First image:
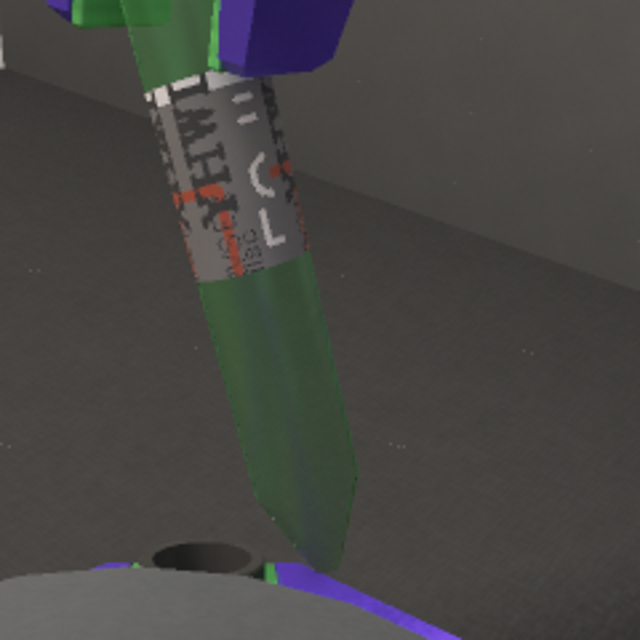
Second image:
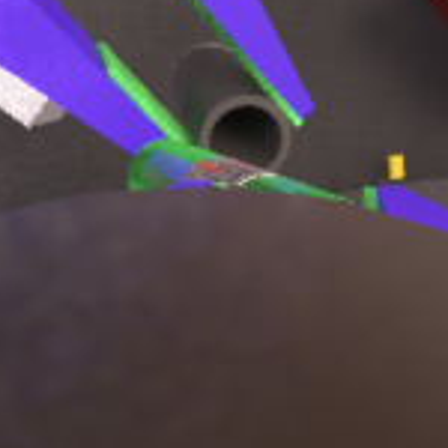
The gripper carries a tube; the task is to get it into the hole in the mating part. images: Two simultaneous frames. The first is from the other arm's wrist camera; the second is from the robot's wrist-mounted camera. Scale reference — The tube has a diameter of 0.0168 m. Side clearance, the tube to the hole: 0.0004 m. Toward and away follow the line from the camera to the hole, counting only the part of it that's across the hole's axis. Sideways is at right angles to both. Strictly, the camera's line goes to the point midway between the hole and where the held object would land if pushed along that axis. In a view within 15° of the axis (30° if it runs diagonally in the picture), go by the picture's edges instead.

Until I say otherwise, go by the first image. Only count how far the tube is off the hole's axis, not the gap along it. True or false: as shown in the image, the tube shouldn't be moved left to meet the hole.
False
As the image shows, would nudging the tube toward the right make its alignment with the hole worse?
Yes
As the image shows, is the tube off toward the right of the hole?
Yes
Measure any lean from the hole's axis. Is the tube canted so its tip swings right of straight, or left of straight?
Right
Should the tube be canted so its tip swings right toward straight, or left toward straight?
Left
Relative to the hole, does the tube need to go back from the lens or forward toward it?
Back from the lens, 11 mm.
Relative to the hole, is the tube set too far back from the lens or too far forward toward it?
Too far forward toward the lens, 11 mm.
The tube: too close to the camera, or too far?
Too close
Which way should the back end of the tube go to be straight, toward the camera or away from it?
Away from the camera, by 4°.
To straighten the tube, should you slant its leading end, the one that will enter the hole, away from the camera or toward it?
toward
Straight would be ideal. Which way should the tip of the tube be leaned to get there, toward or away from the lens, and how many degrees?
Toward the lens, 4°
